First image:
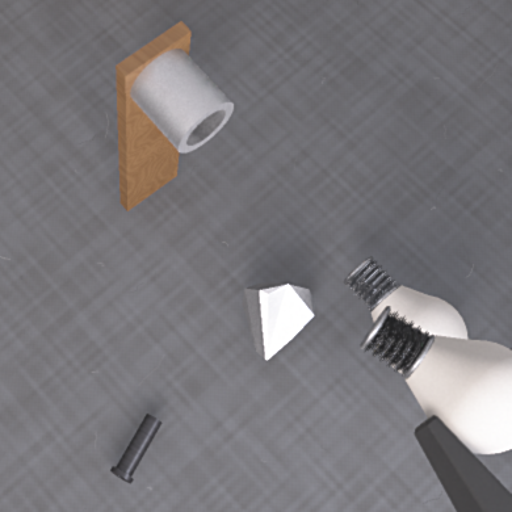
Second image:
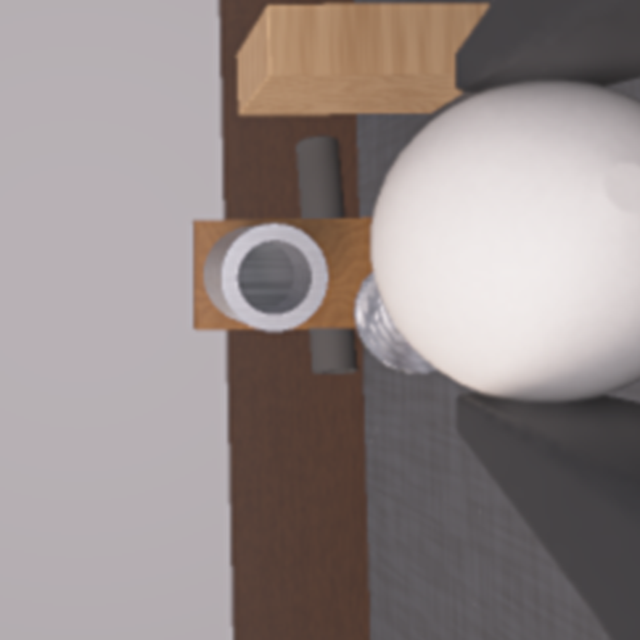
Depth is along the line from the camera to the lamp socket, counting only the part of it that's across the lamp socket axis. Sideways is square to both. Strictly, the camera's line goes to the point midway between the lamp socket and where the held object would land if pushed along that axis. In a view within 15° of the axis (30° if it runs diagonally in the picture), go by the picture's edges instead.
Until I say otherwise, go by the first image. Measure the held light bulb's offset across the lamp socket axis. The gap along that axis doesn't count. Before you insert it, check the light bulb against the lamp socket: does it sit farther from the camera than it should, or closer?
Closer
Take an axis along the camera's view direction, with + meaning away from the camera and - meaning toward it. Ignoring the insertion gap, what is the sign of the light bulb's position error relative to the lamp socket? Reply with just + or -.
-
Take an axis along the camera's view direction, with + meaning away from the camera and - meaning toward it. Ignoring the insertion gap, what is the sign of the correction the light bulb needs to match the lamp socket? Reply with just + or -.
+
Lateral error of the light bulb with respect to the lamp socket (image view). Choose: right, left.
Left
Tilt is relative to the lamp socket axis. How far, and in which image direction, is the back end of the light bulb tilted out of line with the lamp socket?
15° to the right
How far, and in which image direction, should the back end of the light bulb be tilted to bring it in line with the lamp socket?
15° to the left
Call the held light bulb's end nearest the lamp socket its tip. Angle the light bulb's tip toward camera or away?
away
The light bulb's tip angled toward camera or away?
toward
